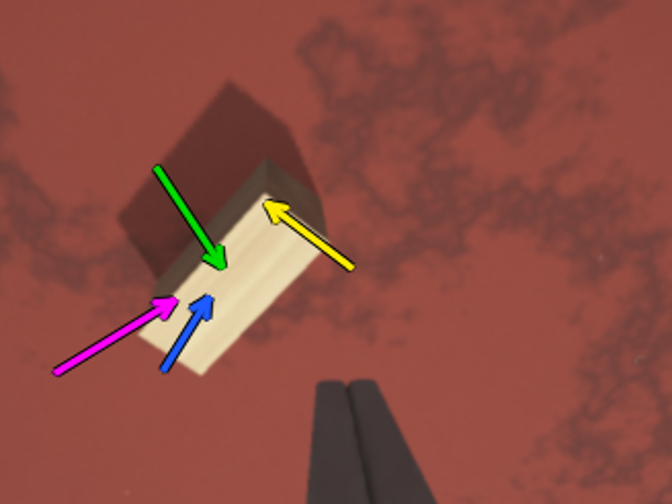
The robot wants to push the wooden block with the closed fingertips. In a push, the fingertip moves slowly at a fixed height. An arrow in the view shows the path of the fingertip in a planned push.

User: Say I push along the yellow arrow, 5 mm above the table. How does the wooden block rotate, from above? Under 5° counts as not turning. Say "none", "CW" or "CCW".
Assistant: CCW
